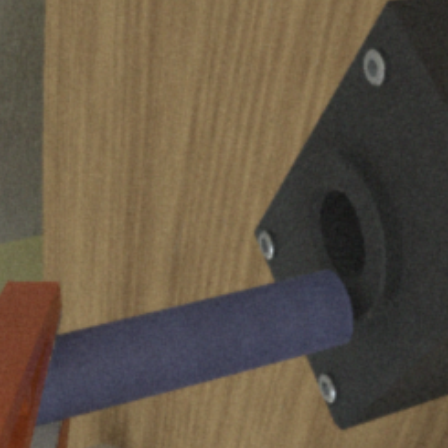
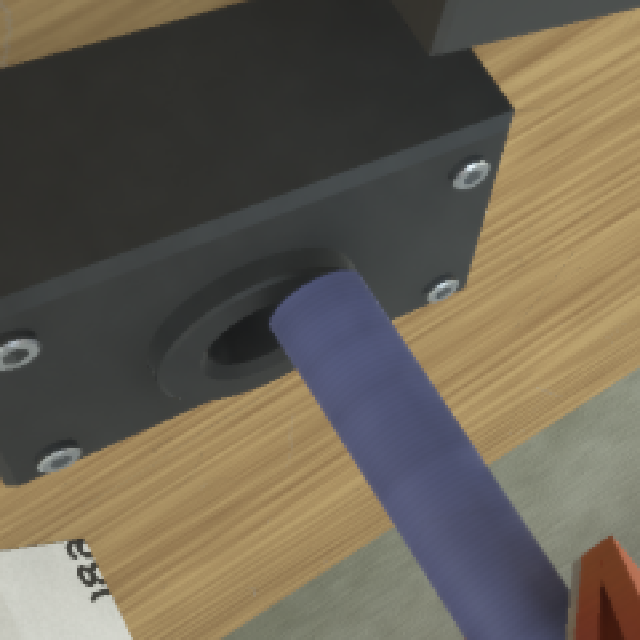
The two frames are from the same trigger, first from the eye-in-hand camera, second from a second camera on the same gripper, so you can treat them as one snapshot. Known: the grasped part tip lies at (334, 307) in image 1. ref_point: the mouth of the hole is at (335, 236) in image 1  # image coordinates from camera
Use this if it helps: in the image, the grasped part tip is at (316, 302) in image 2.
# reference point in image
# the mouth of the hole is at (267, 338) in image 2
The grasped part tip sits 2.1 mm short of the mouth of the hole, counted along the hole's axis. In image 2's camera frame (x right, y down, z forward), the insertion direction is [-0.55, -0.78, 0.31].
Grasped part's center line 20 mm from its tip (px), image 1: (188, 344)
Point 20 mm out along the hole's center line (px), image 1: (192, 270)
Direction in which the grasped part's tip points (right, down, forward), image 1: [0.91, -0.22, 0.36]
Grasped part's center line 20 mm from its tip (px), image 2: (425, 471)
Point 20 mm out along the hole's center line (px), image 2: (362, 504)
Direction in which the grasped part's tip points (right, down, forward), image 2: [-0.57, -0.77, 0.27]
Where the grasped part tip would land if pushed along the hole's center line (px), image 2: (306, 285)
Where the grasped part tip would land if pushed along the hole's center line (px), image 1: (348, 303)
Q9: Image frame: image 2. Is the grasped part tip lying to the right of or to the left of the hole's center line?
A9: Right
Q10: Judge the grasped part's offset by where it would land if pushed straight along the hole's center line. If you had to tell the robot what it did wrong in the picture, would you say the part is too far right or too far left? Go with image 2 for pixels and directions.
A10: I'd say it's too far right.
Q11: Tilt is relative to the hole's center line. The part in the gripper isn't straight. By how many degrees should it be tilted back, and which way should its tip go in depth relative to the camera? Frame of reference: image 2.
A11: 2°, tip away from the camera
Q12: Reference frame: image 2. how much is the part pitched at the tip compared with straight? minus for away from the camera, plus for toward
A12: +2°
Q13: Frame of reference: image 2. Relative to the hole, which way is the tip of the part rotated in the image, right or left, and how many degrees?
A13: Left, 2 degrees
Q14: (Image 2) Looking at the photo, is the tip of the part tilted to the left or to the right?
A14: To the left.
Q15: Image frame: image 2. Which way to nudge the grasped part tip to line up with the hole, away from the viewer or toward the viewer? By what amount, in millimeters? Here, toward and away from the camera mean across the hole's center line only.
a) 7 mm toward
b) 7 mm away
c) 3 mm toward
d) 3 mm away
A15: b
